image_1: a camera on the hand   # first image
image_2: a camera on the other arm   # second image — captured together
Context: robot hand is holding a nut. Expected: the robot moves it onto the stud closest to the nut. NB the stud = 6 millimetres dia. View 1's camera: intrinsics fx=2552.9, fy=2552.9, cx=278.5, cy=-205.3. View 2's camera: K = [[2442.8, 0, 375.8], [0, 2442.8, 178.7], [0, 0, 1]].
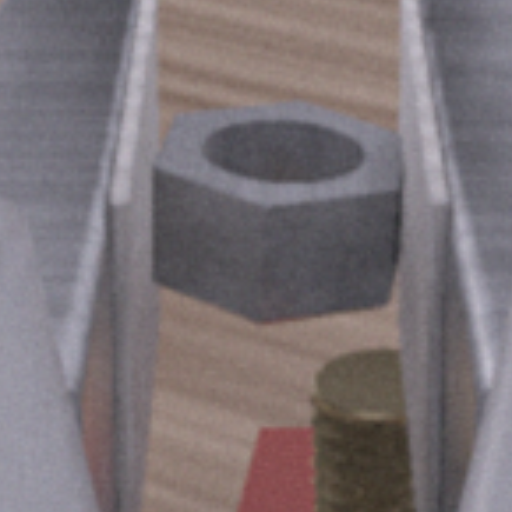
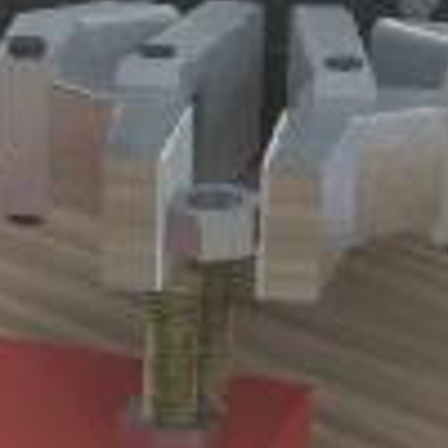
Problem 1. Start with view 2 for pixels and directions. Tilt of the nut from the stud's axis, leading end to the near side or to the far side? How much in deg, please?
0°
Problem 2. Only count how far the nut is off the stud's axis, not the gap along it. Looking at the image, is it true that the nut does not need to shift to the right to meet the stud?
Yes
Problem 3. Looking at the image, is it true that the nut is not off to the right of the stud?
No
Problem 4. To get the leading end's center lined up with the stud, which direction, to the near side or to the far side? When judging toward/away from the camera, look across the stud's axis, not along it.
Far side
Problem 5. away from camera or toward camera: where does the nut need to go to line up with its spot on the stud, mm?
away from camera, 1.7 mm
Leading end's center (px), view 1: (277, 268)
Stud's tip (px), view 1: (382, 379)
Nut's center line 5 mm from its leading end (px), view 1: (283, 153)
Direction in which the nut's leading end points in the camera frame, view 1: [-0.05, 0.97, 0.25]
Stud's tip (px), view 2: (176, 278)
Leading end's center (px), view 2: (215, 246)
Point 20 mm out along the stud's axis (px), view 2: (187, 96)
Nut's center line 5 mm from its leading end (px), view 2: (214, 201)
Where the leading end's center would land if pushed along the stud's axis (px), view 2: (213, 286)
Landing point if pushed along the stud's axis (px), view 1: (281, 368)
